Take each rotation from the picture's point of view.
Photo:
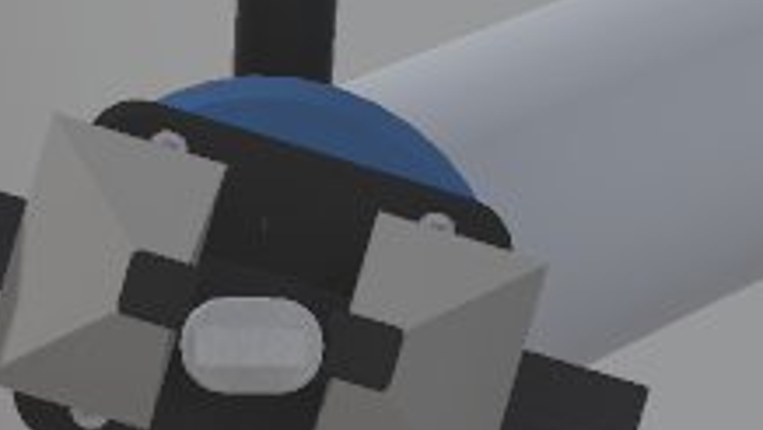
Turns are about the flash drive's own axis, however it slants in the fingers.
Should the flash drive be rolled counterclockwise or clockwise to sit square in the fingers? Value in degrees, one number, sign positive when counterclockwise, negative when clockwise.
-16.1
